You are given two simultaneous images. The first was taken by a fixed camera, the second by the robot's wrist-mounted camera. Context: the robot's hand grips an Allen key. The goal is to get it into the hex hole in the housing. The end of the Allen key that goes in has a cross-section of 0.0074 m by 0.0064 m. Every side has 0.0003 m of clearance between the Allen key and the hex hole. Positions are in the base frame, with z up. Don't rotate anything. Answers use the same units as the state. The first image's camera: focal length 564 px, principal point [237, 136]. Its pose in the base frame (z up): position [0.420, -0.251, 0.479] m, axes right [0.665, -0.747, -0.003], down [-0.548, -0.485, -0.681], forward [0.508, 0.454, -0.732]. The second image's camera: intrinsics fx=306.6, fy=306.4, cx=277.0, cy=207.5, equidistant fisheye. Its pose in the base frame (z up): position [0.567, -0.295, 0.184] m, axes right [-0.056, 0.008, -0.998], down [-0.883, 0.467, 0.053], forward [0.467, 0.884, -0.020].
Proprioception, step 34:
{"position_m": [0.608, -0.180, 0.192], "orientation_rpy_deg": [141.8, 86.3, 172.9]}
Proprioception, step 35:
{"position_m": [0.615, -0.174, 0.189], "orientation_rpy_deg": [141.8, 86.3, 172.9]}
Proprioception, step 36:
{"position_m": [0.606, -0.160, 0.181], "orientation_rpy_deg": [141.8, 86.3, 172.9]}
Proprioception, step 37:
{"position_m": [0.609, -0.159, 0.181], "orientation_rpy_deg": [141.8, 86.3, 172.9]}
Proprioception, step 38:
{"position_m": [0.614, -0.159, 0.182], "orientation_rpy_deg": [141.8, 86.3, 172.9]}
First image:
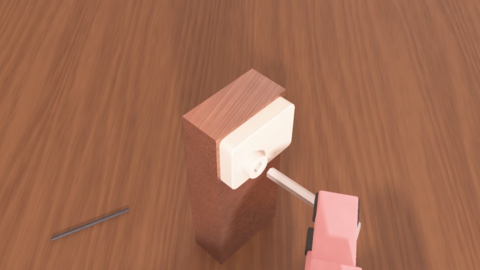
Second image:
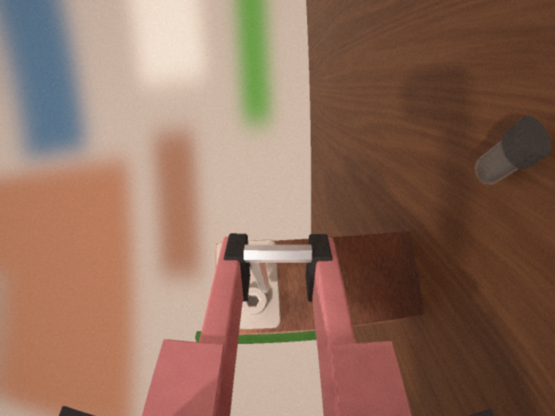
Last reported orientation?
[141.8, 86.3, 172.9]

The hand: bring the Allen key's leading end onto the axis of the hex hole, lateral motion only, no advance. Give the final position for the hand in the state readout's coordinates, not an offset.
[0.607, -0.159, 0.190]
